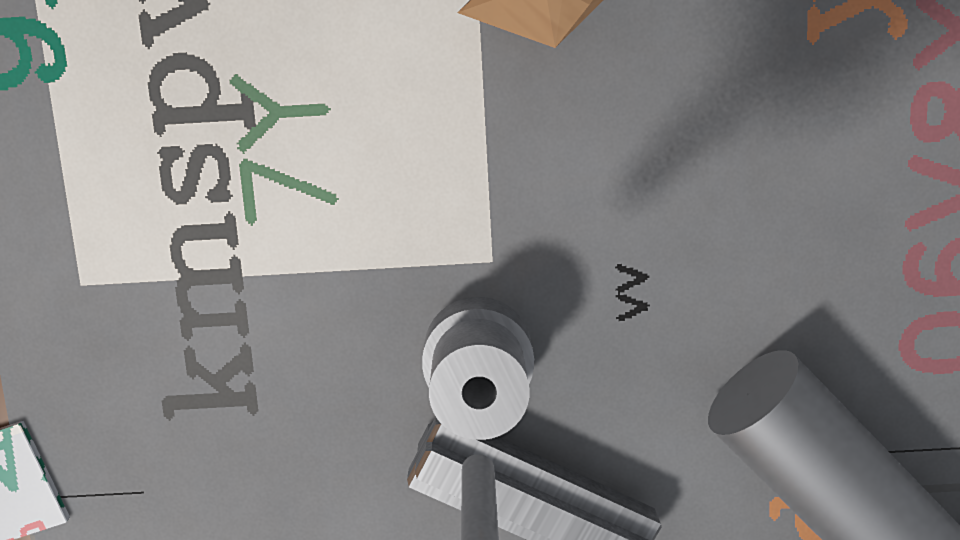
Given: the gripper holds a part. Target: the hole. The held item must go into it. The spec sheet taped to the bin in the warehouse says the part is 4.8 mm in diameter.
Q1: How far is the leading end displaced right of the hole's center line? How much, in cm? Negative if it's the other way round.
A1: -0.06

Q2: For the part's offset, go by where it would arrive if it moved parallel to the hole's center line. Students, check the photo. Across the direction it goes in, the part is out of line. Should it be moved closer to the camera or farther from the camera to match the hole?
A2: Farther

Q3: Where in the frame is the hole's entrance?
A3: (479, 393)

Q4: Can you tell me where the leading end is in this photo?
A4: (478, 467)

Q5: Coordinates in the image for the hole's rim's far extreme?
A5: (479, 409)

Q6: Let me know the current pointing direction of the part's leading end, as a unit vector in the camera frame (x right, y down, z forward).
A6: [0.00, -0.23, 0.97]

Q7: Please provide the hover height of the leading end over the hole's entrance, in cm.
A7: 3.32 cm

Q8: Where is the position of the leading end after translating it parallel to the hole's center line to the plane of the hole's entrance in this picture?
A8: (476, 388)

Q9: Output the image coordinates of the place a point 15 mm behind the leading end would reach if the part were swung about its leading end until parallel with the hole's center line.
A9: (479, 517)

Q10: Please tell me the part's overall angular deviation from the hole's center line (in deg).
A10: 0.0 degrees
